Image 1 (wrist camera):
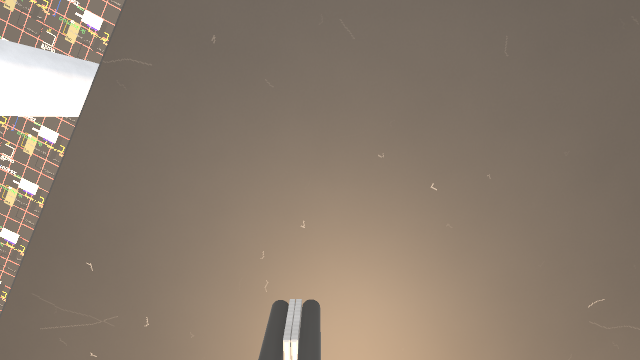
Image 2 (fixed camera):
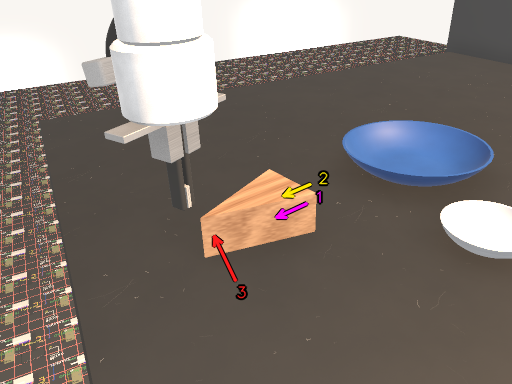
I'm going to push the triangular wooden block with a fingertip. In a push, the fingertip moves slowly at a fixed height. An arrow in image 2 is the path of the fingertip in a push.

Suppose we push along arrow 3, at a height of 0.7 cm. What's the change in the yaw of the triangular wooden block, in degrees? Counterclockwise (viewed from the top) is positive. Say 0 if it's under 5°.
-27
